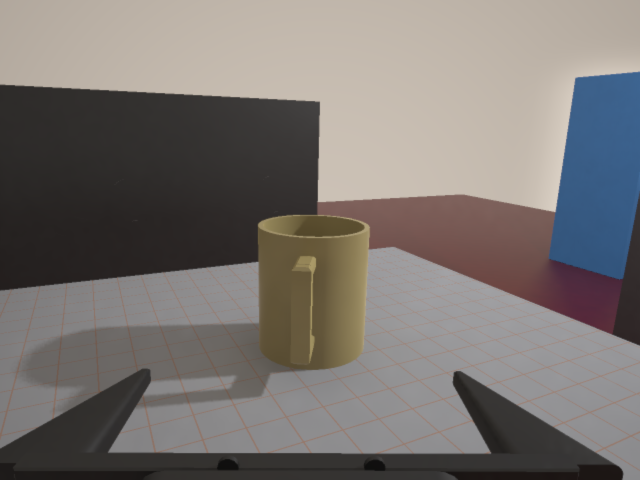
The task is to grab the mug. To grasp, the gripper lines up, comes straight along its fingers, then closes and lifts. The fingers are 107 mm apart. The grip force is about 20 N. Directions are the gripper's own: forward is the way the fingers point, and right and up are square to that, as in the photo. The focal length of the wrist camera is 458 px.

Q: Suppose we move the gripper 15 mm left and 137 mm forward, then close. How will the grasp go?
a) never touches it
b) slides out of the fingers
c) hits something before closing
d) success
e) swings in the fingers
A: d
